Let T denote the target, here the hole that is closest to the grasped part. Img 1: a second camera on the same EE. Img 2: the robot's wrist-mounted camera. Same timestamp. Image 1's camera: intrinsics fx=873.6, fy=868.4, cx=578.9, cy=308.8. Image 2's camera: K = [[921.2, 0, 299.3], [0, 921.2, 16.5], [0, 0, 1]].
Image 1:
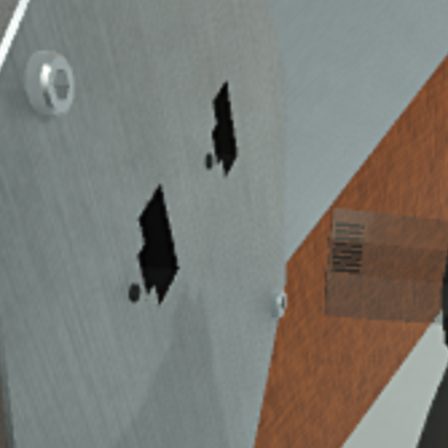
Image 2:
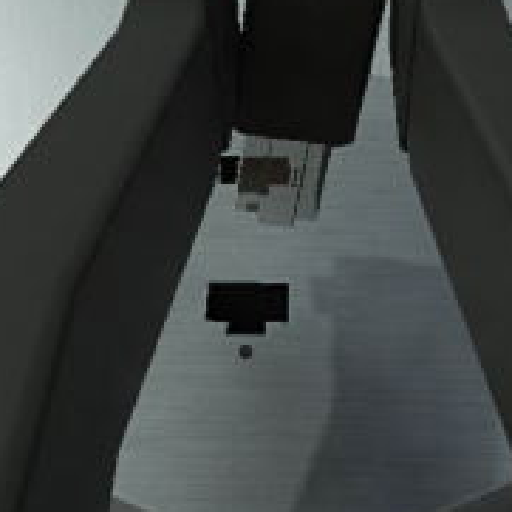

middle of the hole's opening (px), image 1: (159, 245)
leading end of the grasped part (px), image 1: (327, 262)
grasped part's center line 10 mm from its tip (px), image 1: (410, 269)
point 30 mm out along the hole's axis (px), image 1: (427, 264)
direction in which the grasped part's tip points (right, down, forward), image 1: [-0.96, -0.08, -0.27]
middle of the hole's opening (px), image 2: (247, 301)
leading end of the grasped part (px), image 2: (275, 201)
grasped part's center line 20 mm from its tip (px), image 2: (297, 84)
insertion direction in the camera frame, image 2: [-0.04, 0.81, 0.58]
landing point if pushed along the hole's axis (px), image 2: (272, 281)
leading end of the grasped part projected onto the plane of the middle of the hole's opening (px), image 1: (175, 251)
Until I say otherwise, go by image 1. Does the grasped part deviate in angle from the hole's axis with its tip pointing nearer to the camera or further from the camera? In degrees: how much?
10 degrees nearer
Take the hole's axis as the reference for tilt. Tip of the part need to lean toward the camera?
No
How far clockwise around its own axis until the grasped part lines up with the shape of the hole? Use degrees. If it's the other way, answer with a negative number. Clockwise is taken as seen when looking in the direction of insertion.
-1
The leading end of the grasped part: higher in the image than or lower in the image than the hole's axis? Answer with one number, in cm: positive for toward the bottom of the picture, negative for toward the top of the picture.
0.1
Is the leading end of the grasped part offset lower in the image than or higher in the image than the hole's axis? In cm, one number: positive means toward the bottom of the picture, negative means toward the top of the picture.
0.1
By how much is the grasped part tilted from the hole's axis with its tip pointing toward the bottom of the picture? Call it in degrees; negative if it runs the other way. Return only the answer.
-1
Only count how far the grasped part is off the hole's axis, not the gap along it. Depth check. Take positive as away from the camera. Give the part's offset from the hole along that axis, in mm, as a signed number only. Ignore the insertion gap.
+5
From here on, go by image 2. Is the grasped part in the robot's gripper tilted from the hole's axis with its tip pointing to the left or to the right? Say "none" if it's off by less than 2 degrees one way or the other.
left
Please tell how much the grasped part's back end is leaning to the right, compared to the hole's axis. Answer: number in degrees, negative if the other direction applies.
7
